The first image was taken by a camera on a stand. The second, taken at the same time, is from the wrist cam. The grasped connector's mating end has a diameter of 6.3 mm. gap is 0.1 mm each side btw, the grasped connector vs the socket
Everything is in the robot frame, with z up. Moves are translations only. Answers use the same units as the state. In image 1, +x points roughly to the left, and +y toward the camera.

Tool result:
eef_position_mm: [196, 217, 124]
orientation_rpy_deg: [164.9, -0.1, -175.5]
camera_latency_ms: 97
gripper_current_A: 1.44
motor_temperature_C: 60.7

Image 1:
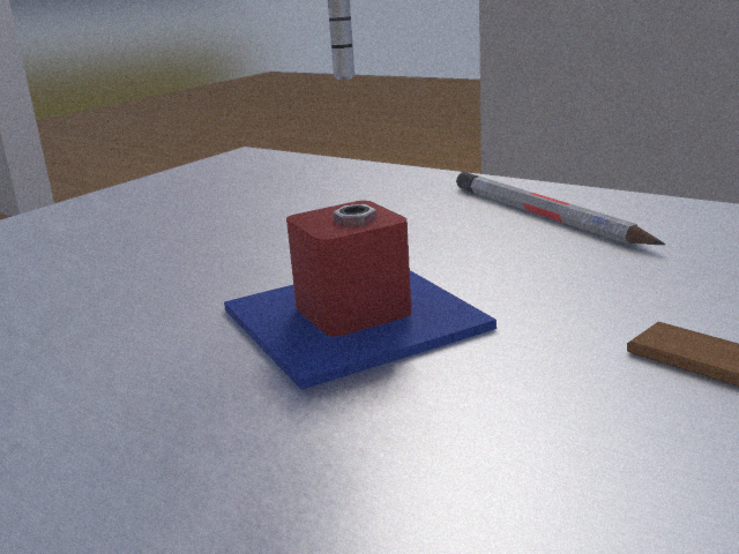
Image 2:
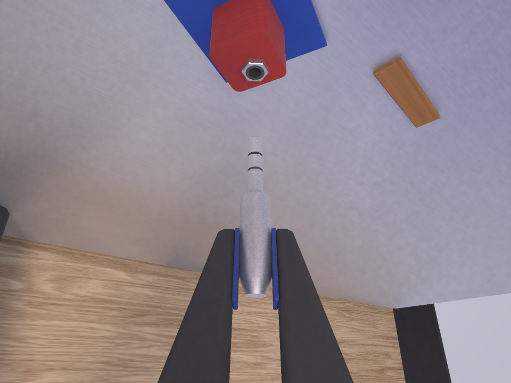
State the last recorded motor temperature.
60.7 C
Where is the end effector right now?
[196, 217, 124]
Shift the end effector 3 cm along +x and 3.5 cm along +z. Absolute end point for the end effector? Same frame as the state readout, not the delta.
[226, 217, 159]
